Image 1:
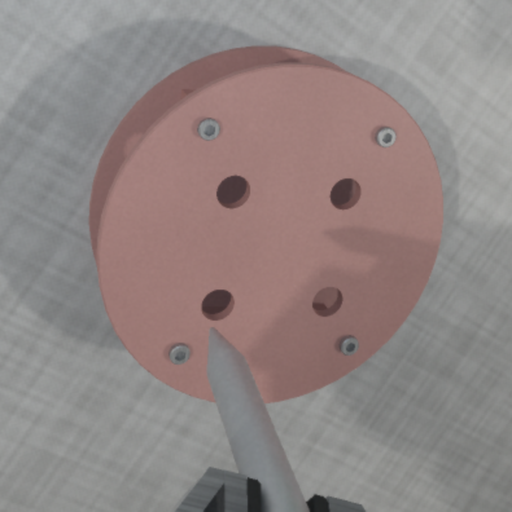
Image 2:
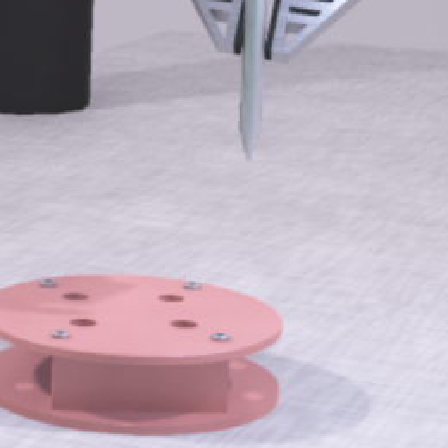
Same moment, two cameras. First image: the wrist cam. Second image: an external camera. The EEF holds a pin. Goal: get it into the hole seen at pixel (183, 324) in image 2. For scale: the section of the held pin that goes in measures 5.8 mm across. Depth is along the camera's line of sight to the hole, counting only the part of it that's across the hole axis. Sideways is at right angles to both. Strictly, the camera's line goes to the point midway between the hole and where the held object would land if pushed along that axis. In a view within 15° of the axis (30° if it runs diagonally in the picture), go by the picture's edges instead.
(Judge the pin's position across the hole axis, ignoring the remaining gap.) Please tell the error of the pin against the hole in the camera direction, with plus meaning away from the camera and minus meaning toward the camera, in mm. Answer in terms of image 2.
+6.3 mm
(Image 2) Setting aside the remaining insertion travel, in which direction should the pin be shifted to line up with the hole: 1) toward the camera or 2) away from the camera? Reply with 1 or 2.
1
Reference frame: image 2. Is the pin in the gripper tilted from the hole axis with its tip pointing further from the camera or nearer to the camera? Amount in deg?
Nearer, 3 deg
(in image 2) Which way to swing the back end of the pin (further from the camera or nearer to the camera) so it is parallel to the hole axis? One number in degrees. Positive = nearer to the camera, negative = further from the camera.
3
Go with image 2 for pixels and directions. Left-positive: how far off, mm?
-15.0 mm
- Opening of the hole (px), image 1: x=233, y=192
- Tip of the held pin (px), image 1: x=212, y=329
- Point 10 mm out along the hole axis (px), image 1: x=247, y=211
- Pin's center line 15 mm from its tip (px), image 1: x=239, y=402
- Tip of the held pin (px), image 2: x=248, y=161
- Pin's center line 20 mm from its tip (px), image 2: x=251, y=85
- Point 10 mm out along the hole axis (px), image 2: x=185, y=287
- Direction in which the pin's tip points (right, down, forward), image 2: [-0.03, 0.99, 0.11]
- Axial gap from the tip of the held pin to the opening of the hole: 43.6 mm
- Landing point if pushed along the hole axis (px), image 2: x=241, y=321
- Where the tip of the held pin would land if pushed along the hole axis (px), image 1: x=159, y=208
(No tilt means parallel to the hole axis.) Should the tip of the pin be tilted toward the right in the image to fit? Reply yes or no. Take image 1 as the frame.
no
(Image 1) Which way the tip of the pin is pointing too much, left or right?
It points too much to the right.
